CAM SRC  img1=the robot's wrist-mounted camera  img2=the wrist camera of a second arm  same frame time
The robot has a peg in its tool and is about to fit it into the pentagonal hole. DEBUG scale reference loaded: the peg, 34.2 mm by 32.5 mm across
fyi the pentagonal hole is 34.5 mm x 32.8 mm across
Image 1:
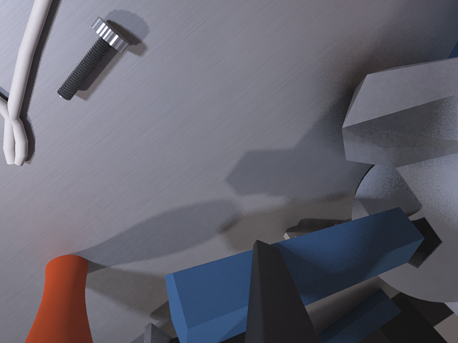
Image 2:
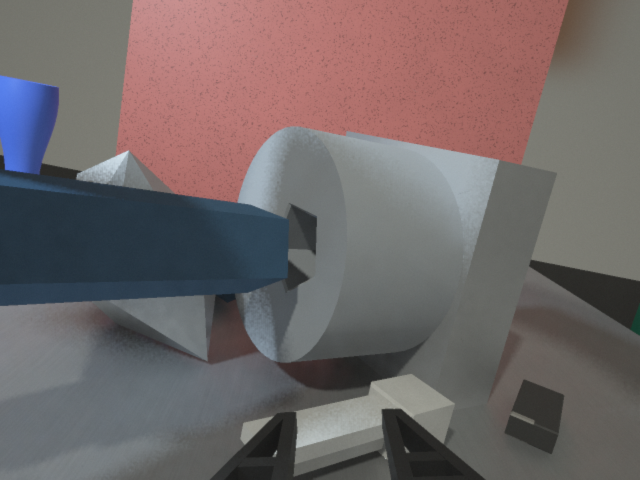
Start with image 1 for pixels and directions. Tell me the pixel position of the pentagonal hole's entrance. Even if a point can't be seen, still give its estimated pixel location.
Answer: (408, 236)
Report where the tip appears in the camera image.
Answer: (394, 233)
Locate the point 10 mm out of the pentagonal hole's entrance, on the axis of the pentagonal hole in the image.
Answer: (400, 235)
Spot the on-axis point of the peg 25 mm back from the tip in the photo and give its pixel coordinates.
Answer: (366, 243)
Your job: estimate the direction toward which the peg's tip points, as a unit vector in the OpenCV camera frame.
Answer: [0.90, -0.14, 0.42]
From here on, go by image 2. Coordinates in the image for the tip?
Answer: (259, 248)
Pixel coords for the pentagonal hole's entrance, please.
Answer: (294, 247)
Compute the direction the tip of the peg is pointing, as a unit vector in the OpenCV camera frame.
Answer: [0.61, 0.05, 0.79]
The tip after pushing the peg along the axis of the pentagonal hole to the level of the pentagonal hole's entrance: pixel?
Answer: (293, 250)
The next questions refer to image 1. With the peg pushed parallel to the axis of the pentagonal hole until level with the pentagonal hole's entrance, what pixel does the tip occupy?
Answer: (407, 234)
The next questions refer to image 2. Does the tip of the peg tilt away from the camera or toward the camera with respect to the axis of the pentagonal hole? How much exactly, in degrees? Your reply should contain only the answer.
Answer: 19.0° away
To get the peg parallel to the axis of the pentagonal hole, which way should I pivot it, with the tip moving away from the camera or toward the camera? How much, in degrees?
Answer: 19.0° toward
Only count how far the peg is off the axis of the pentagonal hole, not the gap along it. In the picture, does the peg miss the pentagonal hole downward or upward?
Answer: It misses downward in the picture.
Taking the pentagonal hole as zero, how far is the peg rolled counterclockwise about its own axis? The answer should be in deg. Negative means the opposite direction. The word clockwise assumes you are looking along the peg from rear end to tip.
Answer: 0.0
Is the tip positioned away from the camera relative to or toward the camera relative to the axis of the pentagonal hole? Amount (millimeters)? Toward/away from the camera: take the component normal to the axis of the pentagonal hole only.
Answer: 0.8 mm away
